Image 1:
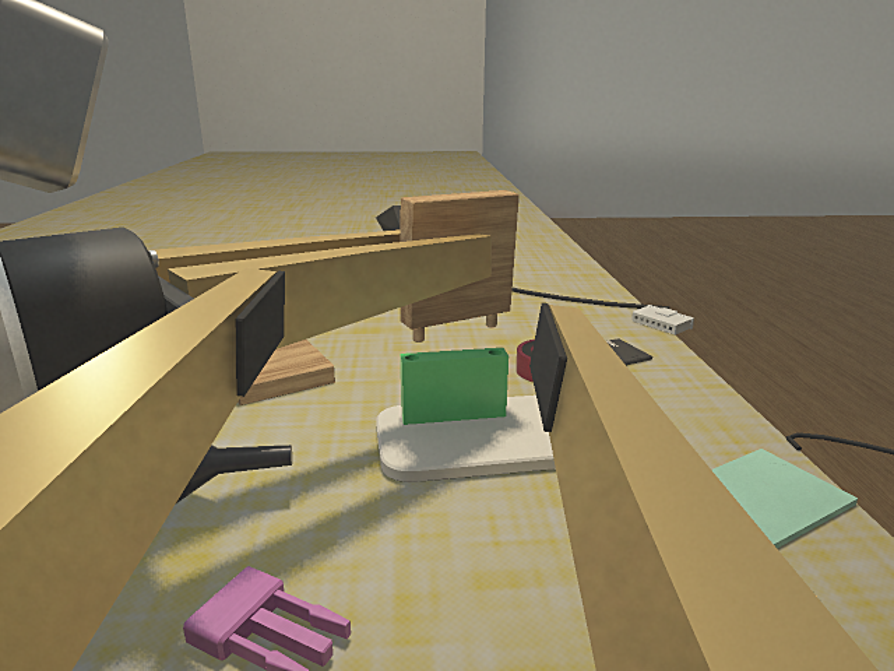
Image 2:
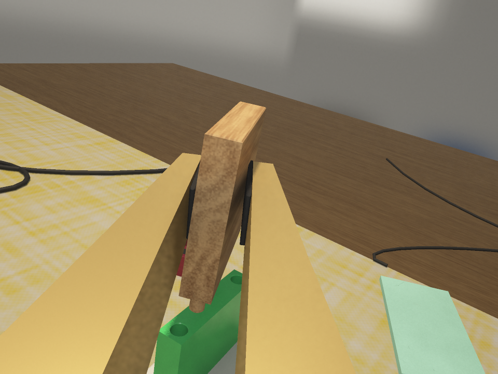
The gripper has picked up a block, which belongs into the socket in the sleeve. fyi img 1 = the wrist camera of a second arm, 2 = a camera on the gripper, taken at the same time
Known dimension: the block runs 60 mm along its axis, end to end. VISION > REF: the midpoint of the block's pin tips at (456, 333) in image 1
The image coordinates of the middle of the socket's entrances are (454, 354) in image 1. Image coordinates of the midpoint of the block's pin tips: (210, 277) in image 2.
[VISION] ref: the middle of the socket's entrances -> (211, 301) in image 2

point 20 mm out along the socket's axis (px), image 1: (454, 311)
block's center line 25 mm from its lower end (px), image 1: (458, 278)
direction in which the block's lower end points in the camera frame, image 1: [-0.03, 0.92, 0.39]
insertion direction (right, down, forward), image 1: [0.00, 0.93, 0.37]
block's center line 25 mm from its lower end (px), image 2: (221, 217)
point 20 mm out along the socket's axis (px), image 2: (218, 256)
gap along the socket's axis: 9 mm
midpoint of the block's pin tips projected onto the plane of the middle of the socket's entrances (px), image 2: (207, 297)
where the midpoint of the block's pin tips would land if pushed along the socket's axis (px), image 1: (455, 352)
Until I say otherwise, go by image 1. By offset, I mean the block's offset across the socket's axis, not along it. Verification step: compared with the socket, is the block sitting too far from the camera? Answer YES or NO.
YES
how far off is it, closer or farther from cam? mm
farther, 3 mm
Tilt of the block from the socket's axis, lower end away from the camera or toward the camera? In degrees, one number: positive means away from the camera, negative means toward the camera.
+1
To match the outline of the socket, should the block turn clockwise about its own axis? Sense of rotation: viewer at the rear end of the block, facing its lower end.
yes
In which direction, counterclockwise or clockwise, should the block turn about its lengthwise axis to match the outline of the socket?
clockwise
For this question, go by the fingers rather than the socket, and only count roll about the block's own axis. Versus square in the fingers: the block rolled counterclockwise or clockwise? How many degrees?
8° clockwise
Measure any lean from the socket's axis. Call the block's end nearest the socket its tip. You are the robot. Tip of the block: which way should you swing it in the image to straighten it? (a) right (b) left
a
